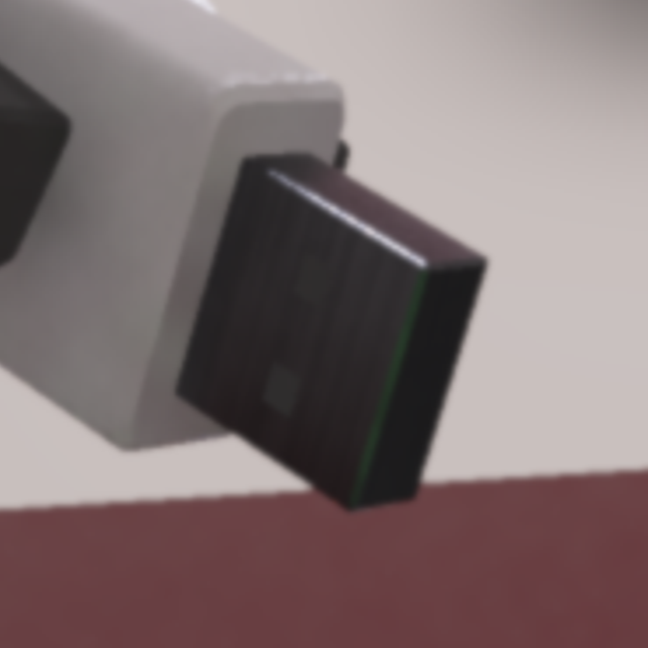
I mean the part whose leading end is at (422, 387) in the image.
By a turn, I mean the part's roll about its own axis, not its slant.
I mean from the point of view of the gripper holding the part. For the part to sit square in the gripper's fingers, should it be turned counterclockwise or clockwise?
Counterclockwise

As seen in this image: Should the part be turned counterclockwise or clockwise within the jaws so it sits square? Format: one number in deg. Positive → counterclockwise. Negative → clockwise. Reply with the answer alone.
-6.7

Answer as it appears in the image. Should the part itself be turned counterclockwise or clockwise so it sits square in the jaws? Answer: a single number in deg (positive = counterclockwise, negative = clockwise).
-6.7

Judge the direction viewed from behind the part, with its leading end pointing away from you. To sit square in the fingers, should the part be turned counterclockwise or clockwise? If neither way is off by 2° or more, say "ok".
Counterclockwise
